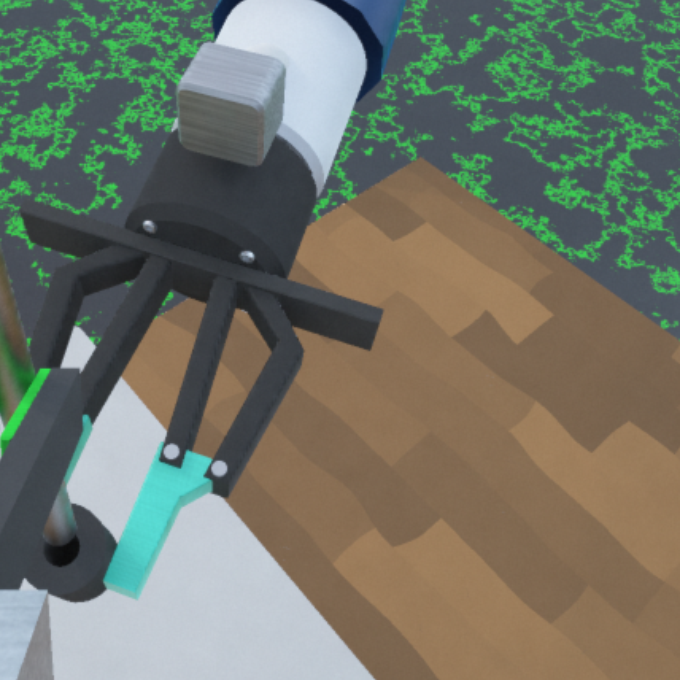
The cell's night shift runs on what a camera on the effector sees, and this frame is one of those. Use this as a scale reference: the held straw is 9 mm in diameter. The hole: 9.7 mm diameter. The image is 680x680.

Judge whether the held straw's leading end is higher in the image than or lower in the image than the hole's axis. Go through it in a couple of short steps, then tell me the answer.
Tip at (59, 529), hole at (61, 547)
Gap along the axis ≈ 6.2 mm
Pushed straight in, it lands at (63, 532)
Its miss has a component of 15.3 px toward the top of the picture
Scale that way ≈ 3.9 px/mm
Offset = 15.3 / 3.9 = 3.9 mm
=> Higher
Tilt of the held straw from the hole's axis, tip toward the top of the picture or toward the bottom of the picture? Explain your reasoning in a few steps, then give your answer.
Tip at (59, 529)
50 mm back along its center line: (32, 443)
If it were straight, that would be at (17, 496)
The difference has a component of 55.1 px toward the top of the picture
At about 4.72 px/mm, that's 55.1 / 4.72 = 11.7 mm
Its tail end leans asin(11.7 / 50) = 14° that way, so its tip points toward the bottom of the picture
=> Down
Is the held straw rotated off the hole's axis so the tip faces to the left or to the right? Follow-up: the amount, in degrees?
Left, 2°
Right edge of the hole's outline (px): (79, 547)
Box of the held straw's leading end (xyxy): [42, 512, 76, 546]
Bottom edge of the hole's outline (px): (60, 566)
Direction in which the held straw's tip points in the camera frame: [-0.05, 0.62, 0.78]
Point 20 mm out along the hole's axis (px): (47, 538)
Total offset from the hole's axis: 3.9 mm
